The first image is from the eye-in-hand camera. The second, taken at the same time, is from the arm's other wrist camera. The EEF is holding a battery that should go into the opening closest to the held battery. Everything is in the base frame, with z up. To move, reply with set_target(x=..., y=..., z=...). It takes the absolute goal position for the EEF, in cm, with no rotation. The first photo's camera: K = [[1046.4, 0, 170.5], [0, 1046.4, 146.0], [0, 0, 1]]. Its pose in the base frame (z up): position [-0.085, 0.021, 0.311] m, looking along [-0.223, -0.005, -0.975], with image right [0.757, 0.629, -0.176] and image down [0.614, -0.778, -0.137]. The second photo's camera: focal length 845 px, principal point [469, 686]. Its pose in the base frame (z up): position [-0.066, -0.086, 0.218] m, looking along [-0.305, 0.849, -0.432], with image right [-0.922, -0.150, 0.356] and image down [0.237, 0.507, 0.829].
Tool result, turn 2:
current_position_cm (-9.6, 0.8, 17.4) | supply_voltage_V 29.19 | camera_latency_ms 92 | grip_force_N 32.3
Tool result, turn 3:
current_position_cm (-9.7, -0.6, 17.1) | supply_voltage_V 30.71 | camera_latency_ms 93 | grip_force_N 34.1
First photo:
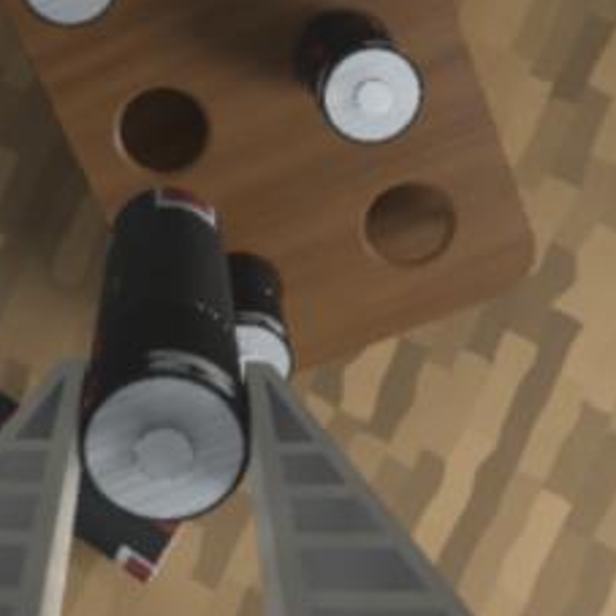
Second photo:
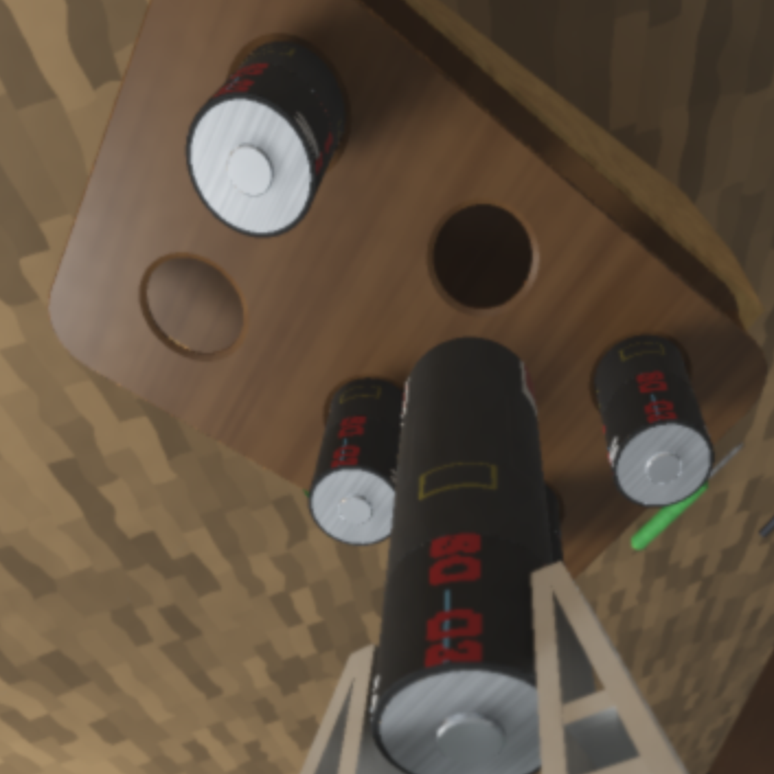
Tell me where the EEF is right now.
(-9.7, -0.6, 17.1)
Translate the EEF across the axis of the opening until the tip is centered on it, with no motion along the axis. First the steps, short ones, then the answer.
Now at (-9.7, -0.6, 17.1)
Move by (-0.2, 0.1, 0.1)
x: -9.7 - 0.2 = -9.9
y: -0.6 + 0.1 = -0.5
z: 17.1 + 0.1 = 17.2
Answer: set_target(x=-9.9, y=-0.5, z=17.2)
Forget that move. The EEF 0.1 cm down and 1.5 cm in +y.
set_target(x=-9.7, y=0.9, z=17.0)
